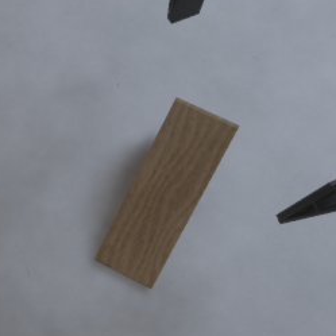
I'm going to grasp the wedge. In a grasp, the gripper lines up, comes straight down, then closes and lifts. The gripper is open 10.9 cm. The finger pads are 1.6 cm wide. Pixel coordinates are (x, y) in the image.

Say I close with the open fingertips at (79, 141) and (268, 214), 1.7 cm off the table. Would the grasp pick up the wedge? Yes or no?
Yes
